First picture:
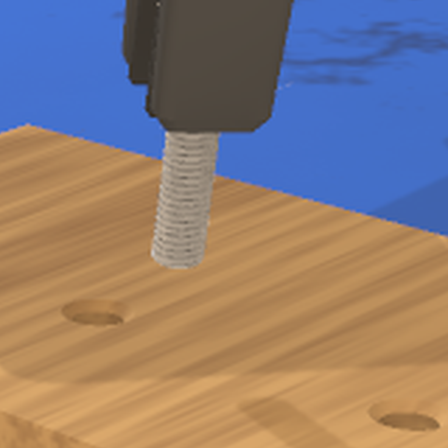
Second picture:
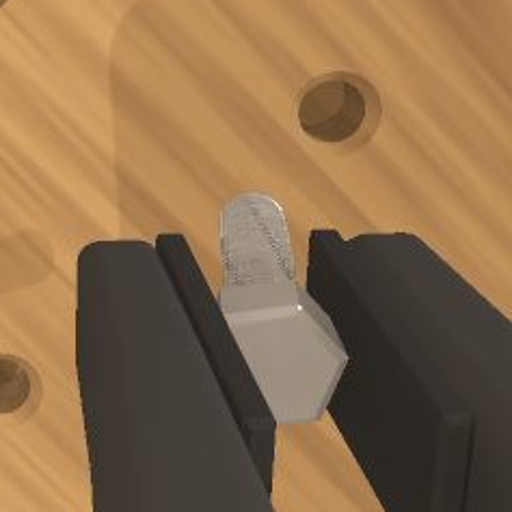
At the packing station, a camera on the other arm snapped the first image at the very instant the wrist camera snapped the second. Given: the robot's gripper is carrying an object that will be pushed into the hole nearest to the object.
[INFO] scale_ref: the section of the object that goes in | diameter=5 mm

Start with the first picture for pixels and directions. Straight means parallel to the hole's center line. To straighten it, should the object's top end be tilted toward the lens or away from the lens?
Away from the lens, 10.5 degrees.

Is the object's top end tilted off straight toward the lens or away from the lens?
Toward the lens, 10.5 degrees.

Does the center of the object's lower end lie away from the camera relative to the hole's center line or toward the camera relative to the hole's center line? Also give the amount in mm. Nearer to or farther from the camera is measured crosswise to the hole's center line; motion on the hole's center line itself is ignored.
Toward, 7.2 mm

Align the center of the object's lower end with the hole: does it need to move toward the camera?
No

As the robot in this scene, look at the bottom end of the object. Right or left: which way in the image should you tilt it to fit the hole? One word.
right

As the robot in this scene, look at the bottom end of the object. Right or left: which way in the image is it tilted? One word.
left
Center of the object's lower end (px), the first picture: (177, 256)
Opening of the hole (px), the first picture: (97, 312)
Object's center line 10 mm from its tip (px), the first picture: (188, 166)
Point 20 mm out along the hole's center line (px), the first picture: (110, 122)
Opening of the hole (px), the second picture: (335, 114)
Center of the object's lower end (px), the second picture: (252, 221)
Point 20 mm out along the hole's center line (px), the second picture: (419, 191)
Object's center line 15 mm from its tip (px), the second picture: (261, 294)
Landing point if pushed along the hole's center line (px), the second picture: (226, 186)
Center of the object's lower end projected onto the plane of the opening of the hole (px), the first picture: (170, 342)

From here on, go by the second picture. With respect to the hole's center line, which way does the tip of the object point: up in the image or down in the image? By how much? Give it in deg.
Up, 0.5°

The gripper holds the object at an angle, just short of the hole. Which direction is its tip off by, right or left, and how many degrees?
Right, 10.7 degrees

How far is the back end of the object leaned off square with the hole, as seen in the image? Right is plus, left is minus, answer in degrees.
-10.7°
